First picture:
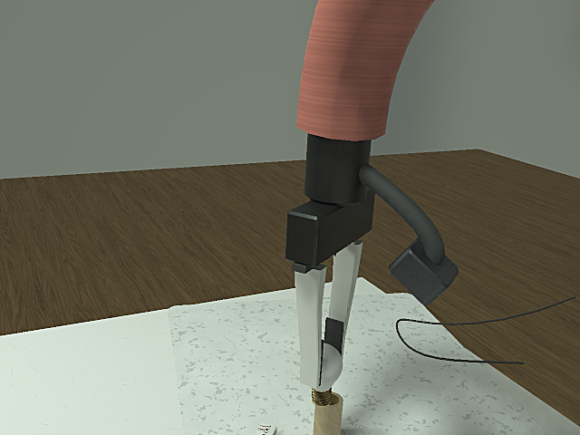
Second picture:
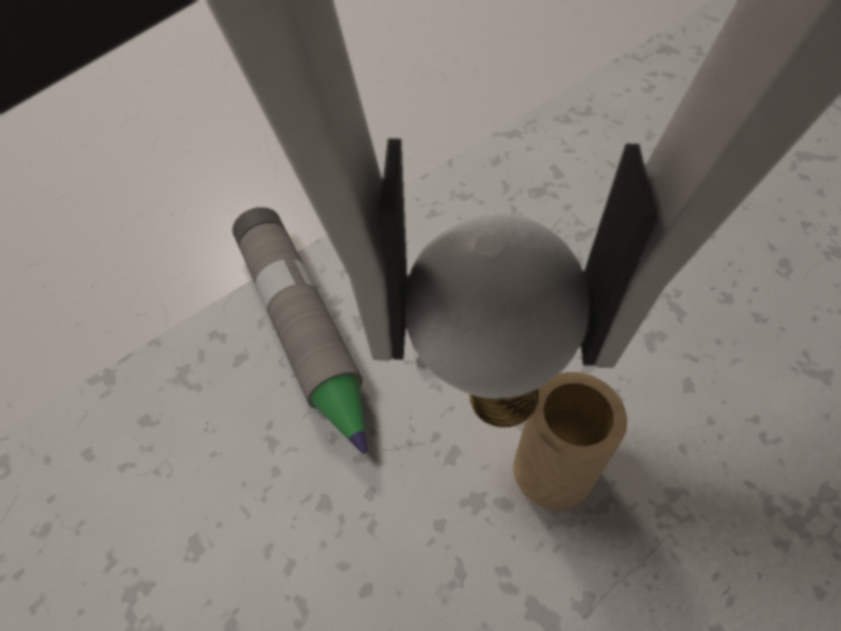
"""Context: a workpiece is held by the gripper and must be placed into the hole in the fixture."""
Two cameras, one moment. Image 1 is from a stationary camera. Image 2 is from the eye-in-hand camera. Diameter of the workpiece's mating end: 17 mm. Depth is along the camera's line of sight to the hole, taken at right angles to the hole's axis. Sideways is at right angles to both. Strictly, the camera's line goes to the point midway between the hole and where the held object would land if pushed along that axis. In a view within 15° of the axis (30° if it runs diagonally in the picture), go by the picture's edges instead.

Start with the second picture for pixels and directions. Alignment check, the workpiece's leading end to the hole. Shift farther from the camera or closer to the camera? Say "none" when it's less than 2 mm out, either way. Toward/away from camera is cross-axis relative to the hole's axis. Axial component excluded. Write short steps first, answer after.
The second picture: bottom at (504, 397), hole at (578, 413)
The first picture: bottom at (321, 400), hole at (329, 399)
Let g be the gap along the axis, d the offset away from the second picture's camera, and s the offset to the right in the second picture
s ≈ -18.3 mm
In the second picture it looks -4.1 mm out along the axis: 0.49 g + 0.87 d + 0.1 s = -4.1
In the first picture it looks -1.7 mm out along the axis: 0.83 g + 0.38 d + 0.4 s = -1.7
Solving: g = 10.7 mm, d = -8.7 mm
So: farther
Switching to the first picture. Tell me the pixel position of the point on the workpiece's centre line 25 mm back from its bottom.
(321, 377)
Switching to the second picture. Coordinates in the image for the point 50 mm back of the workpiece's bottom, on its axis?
(491, 265)
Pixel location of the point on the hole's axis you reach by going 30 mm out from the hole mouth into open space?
(606, 351)
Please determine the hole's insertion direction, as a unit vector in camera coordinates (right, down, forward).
[0.01, 0.57, 0.82]
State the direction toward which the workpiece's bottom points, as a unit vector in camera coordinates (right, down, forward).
[0.16, 0.57, 0.80]
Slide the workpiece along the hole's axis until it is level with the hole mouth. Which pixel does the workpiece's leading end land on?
(500, 417)
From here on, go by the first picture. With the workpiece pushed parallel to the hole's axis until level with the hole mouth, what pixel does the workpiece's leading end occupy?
(320, 411)
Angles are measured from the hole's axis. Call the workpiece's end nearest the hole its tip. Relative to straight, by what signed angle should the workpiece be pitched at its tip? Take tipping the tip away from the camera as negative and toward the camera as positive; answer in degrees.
+8°
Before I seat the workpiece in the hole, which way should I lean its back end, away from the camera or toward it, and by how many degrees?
Away from the camera, by 8 degrees.
